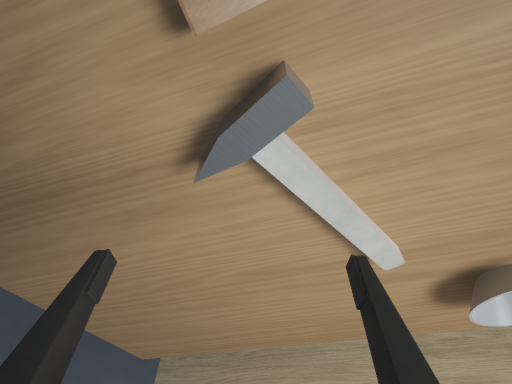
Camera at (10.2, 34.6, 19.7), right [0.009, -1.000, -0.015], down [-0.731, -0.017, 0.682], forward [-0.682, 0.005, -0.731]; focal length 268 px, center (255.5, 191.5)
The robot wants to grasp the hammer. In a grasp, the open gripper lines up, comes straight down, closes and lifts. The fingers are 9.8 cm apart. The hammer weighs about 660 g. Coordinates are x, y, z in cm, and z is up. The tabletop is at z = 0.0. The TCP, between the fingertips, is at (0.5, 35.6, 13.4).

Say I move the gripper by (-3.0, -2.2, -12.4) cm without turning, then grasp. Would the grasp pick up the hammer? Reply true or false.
false

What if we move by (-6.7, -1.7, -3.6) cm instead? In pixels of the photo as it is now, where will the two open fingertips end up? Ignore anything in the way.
(193, 266) and (336, 269)

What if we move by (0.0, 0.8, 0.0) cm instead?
(95, 254) and (329, 260)

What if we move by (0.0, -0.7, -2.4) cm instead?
(148, 212) and (350, 216)
